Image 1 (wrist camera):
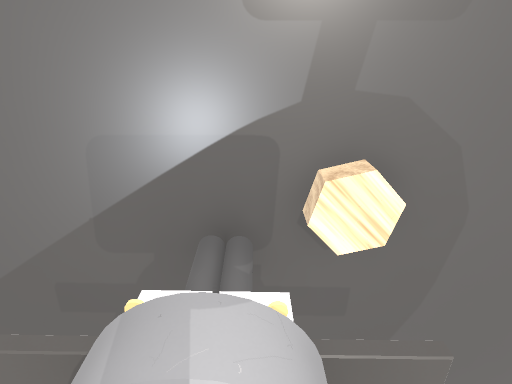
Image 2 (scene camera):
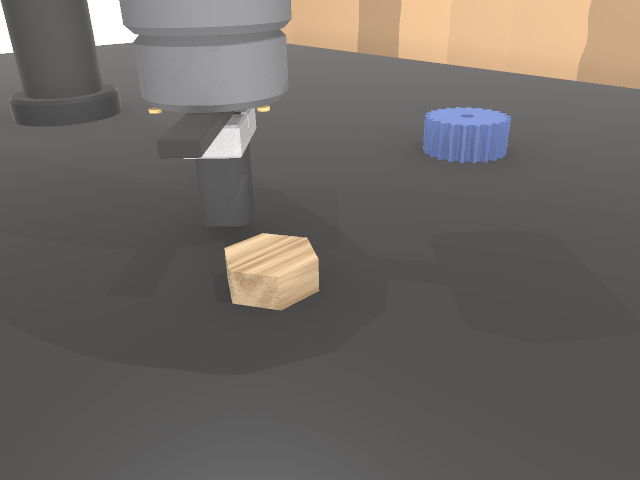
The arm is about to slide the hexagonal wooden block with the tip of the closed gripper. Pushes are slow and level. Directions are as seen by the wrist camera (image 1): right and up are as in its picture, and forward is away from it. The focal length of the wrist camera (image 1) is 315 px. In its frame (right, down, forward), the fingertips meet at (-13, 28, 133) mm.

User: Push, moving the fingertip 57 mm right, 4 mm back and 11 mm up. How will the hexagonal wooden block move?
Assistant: It slides, and turns counterclockwise by about 40° (seen from above).

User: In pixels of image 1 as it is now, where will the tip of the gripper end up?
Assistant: (363, 232)

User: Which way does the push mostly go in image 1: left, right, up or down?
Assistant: right

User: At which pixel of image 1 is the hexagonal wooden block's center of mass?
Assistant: (351, 207)

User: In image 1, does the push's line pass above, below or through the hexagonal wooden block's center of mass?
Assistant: Below it

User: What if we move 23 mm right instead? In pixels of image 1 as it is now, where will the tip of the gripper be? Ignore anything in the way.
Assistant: (279, 257)

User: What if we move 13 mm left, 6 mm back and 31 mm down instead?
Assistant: (191, 336)

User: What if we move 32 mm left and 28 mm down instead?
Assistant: (151, 324)

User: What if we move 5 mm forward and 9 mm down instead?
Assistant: (227, 275)

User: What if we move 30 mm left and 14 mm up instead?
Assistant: (155, 224)
